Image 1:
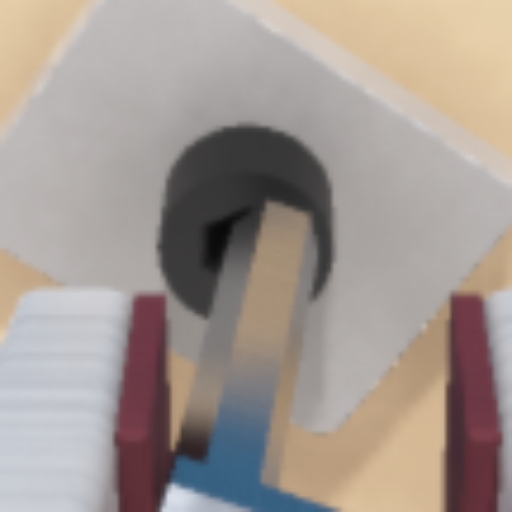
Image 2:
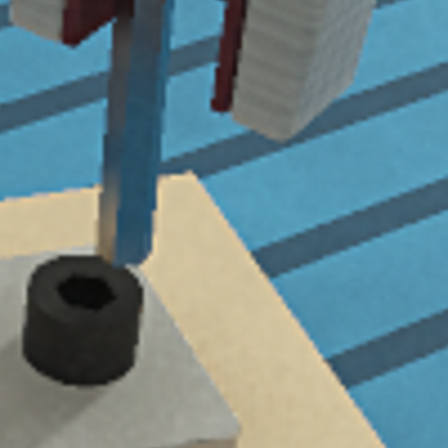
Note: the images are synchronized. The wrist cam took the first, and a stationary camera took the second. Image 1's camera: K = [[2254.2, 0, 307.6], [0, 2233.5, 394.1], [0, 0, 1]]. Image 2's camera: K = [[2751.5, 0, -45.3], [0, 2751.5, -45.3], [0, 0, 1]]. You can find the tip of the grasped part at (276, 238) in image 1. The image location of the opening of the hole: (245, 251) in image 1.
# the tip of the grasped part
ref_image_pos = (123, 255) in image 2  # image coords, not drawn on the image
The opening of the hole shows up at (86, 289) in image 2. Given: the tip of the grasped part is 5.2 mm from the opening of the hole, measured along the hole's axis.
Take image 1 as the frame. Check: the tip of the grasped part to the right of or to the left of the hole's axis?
right
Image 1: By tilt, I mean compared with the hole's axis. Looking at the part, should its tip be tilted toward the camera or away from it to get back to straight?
toward
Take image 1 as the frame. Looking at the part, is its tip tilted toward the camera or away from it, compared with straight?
away
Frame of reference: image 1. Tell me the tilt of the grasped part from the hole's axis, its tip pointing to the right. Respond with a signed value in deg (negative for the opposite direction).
4
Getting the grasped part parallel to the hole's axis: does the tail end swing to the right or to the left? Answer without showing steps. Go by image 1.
right
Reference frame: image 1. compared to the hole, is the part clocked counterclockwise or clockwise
counterclockwise
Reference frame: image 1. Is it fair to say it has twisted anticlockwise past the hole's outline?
Yes
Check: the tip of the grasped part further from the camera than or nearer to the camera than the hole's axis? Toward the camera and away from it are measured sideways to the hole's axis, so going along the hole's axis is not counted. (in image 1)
nearer
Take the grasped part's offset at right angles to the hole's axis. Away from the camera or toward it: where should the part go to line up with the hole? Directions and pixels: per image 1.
Away from it
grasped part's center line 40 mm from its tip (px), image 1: (230, 451)
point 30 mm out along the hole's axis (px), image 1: (236, 418)
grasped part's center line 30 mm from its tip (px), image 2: (139, 66)
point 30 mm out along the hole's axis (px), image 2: (108, 113)
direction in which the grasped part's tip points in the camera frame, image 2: [-0.05, 0.90, 0.44]
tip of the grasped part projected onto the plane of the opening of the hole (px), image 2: (119, 284)
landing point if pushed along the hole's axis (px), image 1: (276, 212)
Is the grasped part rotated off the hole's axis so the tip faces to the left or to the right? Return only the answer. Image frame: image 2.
right
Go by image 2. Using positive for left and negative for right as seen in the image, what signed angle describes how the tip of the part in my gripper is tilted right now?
-2°
